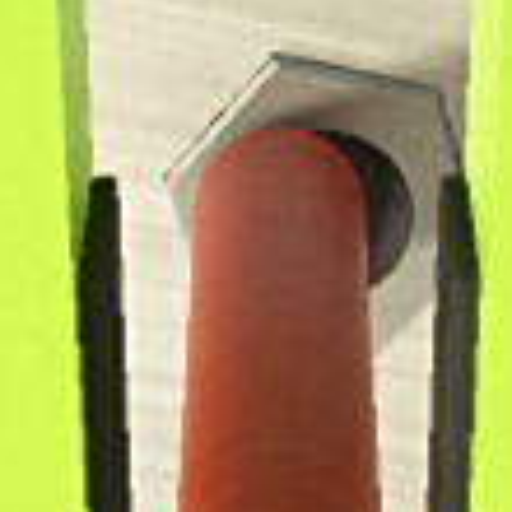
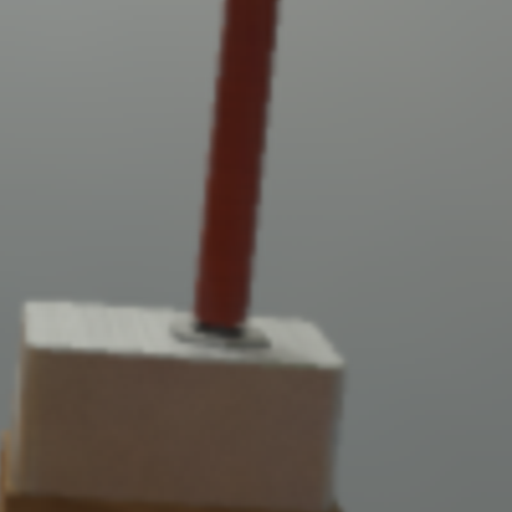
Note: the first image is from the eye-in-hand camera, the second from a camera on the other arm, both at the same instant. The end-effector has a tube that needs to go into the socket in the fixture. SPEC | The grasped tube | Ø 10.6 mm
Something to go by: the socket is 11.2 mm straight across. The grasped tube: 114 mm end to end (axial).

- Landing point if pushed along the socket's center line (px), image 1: x=279, y=202
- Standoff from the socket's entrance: 1 mm
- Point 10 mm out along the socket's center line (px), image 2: x=224, y=276
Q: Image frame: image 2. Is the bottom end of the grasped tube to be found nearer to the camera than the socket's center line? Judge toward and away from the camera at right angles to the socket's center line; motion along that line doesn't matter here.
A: No
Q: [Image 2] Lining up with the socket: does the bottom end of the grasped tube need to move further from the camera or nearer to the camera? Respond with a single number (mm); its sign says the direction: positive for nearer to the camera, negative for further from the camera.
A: 3
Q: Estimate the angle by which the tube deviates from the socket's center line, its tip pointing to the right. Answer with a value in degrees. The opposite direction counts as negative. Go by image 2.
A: 0
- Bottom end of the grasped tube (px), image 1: x=279, y=211
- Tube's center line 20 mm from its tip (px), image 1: x=279, y=355
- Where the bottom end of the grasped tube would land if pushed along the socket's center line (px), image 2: x=219, y=326
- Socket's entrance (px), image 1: x=325, y=218
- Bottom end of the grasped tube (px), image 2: x=219, y=319
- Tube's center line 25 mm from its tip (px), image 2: x=233, y=188
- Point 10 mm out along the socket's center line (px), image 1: x=327, y=286
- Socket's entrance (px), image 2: x=219, y=330
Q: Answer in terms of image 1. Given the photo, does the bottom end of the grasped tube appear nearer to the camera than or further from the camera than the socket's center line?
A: Nearer
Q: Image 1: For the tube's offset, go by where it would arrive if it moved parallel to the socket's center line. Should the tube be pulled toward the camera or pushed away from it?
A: pushed
